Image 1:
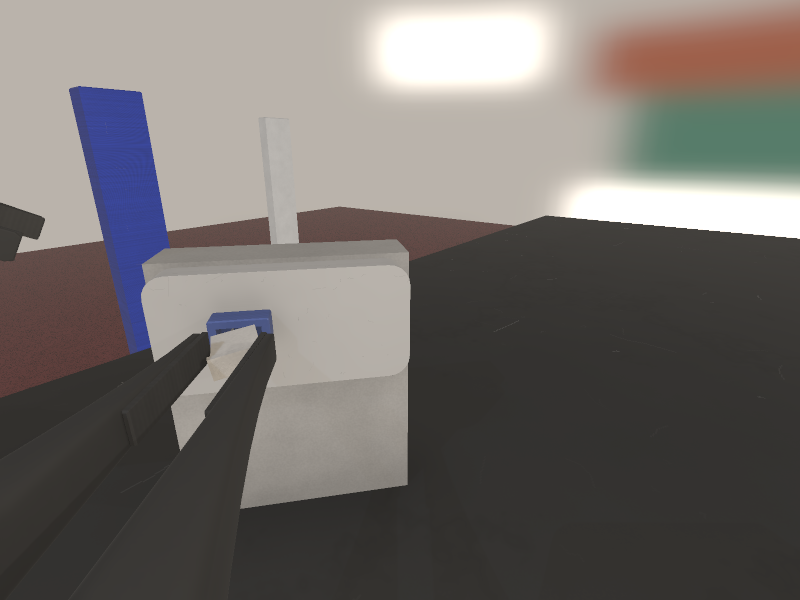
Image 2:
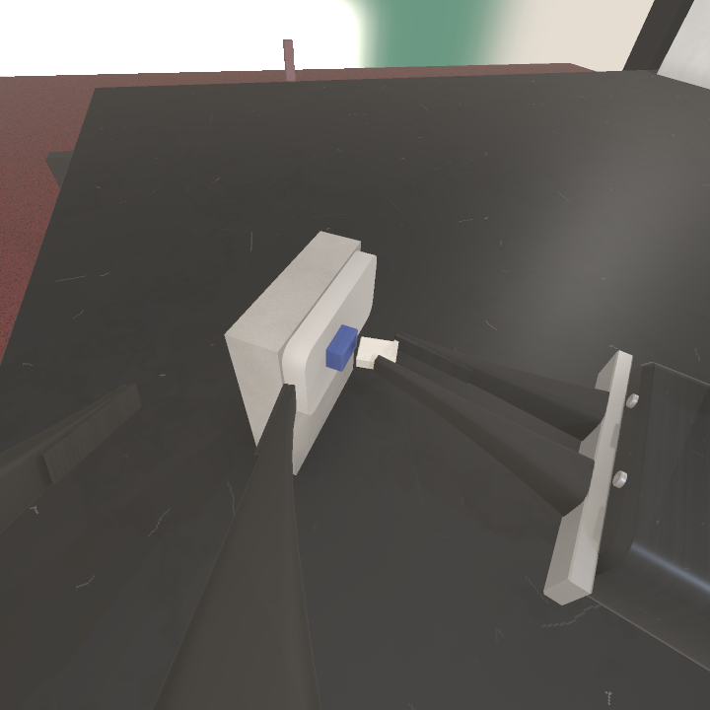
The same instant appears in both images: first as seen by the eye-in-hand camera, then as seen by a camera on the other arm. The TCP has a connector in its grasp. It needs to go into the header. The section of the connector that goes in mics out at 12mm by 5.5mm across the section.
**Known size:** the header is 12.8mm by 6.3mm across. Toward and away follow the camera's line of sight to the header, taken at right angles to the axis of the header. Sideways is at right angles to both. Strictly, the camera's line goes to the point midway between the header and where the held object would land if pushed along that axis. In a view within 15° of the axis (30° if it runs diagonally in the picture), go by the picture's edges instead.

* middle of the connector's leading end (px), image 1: [235, 338]
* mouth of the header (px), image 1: [239, 337]
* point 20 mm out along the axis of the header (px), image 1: [227, 370]
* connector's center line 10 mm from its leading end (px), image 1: [237, 352]
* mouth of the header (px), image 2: [350, 350]
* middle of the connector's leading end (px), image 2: [358, 351]
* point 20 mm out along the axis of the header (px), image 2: [394, 364]
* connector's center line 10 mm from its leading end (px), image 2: [381, 355]
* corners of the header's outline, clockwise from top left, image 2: [356, 335], [355, 345], [344, 365], [344, 355]
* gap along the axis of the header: 4 mm
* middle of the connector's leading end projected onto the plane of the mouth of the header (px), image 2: [350, 348]
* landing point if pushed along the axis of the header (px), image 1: [237, 333]
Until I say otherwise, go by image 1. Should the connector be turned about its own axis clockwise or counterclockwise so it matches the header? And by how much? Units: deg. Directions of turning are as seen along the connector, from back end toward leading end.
clockwise, 9°
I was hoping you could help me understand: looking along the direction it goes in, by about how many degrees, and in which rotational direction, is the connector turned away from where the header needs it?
9° counterclockwise
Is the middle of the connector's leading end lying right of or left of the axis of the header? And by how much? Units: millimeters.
left, 1 mm
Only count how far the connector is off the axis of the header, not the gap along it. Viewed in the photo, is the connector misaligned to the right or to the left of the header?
Left
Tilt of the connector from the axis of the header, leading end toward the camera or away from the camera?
away
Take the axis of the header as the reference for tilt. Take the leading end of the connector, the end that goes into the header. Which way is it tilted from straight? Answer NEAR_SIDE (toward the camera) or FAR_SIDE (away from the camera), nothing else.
FAR_SIDE
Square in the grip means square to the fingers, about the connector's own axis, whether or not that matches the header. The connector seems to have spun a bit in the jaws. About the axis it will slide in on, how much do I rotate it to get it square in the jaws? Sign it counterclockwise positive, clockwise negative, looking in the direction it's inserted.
-9°
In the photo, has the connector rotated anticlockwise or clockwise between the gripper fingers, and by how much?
It has rotated 9° anticlockwise between the fingers.
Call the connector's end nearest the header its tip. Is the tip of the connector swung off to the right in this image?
No.
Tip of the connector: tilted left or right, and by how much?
Left by 10°
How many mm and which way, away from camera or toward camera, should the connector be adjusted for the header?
1 mm away from the camera.
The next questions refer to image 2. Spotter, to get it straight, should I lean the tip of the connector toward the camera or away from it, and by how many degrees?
Away from the camera, 7°
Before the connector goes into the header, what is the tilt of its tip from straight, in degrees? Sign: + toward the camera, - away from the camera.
+7°
